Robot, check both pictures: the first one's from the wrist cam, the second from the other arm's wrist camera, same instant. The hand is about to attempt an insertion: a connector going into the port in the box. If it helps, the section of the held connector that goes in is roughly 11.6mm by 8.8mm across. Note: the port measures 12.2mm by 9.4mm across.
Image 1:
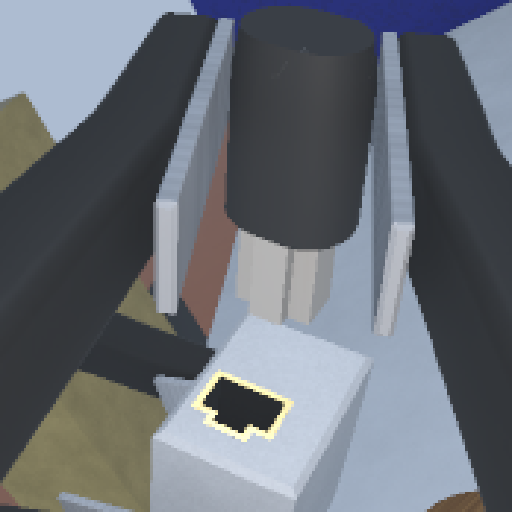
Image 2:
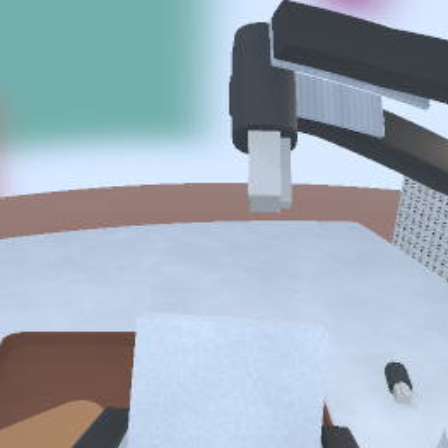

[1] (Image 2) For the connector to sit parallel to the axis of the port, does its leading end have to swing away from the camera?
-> No
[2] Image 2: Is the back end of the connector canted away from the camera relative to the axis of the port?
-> No
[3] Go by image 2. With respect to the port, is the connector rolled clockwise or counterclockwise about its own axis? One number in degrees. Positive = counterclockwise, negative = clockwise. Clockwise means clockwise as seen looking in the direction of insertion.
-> -3
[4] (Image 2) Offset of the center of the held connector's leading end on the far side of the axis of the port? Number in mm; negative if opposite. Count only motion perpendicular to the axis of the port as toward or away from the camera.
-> 3.9
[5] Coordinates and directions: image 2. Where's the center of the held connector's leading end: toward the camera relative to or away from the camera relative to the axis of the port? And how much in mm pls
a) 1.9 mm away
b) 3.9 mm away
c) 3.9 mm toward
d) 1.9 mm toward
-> b
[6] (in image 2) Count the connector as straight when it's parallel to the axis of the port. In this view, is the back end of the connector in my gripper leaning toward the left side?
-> Yes
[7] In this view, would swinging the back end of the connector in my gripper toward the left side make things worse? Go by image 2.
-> Yes
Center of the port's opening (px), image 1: (243, 404)
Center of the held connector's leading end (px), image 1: (282, 299)
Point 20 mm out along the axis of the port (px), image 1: (254, 321)
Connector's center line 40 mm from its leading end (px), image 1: (305, 48)
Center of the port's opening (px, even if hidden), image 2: (255, 326)
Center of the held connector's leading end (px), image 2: (265, 204)
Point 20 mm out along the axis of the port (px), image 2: (261, 229)
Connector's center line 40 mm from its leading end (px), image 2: (262, 50)
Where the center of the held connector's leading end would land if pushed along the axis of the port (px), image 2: (258, 329)
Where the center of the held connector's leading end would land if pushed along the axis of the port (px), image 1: (263, 415)
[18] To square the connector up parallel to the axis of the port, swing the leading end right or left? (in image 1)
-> Left
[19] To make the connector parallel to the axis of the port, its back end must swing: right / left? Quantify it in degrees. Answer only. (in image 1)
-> Right, 2°
